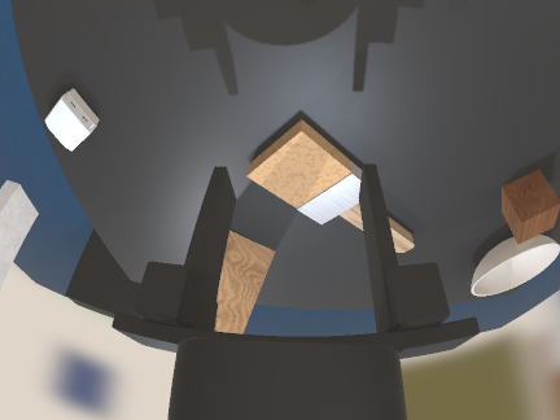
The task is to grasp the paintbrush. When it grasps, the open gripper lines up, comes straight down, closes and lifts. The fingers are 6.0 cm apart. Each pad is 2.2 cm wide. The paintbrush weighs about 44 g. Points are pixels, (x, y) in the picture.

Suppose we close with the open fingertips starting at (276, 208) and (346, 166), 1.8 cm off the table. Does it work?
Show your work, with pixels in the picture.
Way in: clear.
Between the pads: nothing. They close 0.6 cm short of it.
Answer: No.
